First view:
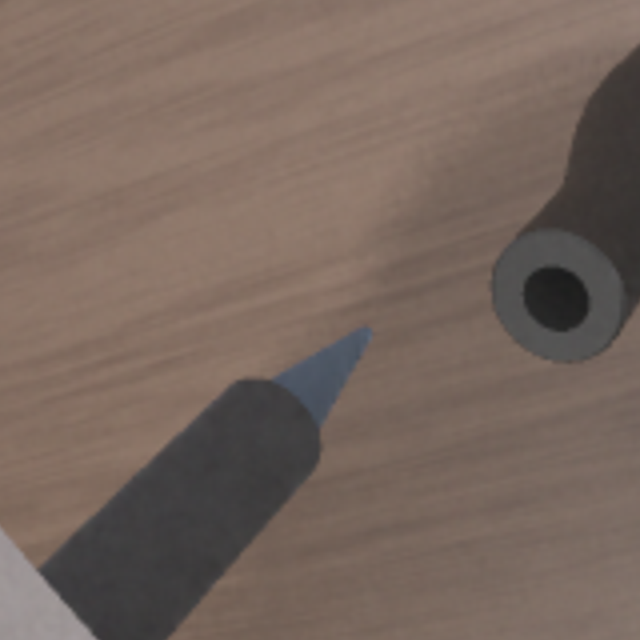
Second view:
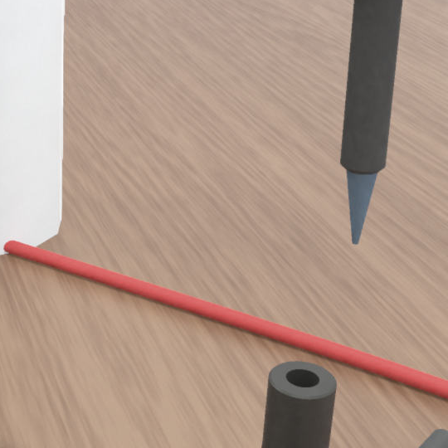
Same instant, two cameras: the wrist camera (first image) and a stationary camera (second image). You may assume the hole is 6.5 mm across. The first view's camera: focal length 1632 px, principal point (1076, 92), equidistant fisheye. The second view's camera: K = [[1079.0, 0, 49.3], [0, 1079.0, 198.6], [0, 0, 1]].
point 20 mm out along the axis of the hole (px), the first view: (482, 393)
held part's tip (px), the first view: (366, 332)
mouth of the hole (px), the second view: (302, 378)
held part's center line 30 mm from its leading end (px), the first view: (169, 534)
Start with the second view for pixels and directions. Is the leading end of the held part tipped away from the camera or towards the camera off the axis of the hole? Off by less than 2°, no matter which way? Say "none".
none
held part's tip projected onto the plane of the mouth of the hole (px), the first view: (485, 213)
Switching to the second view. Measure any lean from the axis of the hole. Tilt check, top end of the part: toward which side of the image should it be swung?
Right
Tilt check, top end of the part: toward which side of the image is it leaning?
Left
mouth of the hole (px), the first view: (556, 299)
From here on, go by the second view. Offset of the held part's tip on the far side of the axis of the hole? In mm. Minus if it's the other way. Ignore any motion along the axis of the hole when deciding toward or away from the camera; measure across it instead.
7
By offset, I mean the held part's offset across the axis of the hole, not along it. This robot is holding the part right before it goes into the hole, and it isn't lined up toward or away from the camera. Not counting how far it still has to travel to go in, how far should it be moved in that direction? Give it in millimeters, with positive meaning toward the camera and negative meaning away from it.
+7 mm
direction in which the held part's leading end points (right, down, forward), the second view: [0.02, 0.92, 0.38]
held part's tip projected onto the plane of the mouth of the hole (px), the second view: (340, 363)
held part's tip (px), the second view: (355, 243)
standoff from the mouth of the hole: 27 mm
